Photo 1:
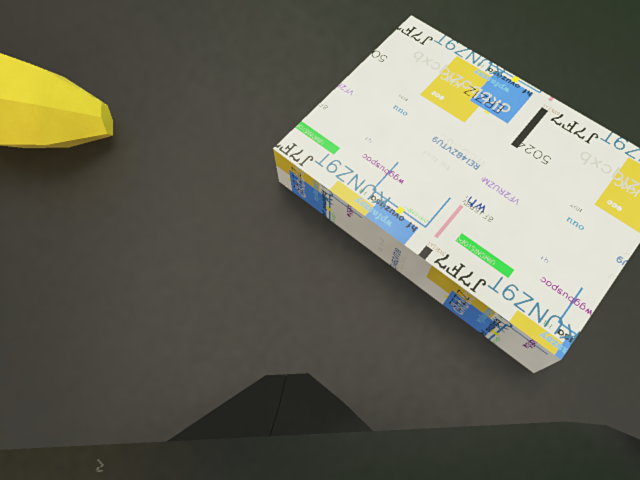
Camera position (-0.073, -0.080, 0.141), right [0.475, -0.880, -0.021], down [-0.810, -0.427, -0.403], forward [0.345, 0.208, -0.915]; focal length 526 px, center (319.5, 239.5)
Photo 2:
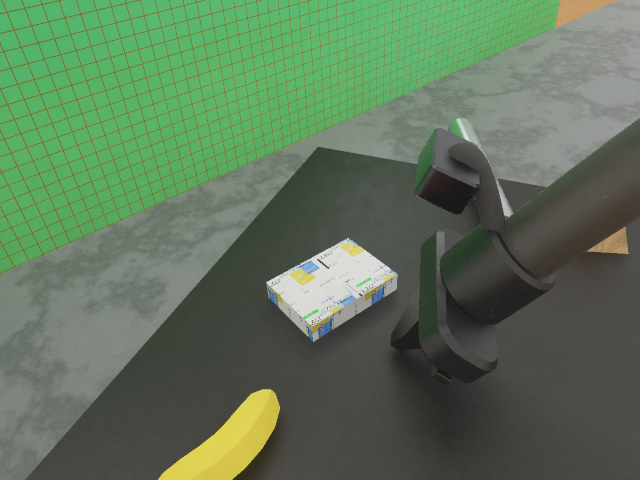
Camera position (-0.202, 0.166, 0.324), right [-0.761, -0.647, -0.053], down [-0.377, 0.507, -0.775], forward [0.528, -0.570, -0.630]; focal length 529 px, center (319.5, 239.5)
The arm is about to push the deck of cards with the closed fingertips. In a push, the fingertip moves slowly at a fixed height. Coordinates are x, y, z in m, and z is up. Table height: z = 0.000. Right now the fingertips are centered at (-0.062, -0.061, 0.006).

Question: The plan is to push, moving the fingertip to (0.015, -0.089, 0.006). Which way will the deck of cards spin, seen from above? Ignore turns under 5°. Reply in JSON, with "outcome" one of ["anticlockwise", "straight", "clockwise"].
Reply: {"outcome": "anticlockwise"}
